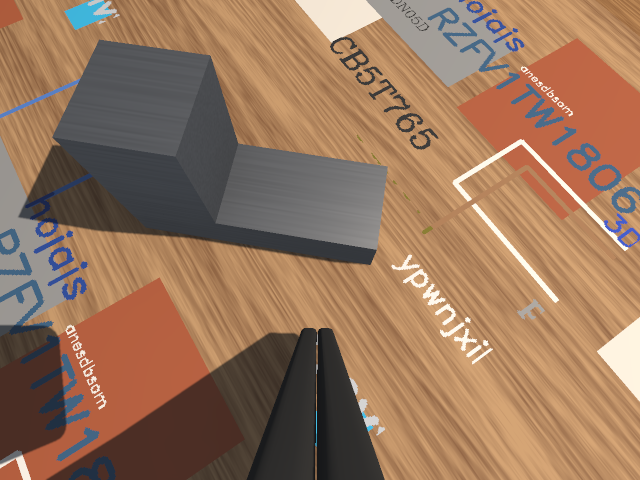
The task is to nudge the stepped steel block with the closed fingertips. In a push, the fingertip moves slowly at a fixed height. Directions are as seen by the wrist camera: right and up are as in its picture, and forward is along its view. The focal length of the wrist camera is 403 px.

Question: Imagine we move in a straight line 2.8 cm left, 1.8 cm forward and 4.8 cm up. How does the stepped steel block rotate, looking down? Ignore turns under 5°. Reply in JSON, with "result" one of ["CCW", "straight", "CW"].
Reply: {"result": "CCW"}

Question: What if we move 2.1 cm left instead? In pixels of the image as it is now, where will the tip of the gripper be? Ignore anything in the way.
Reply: (237, 344)

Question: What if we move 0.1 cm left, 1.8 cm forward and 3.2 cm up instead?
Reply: (315, 227)
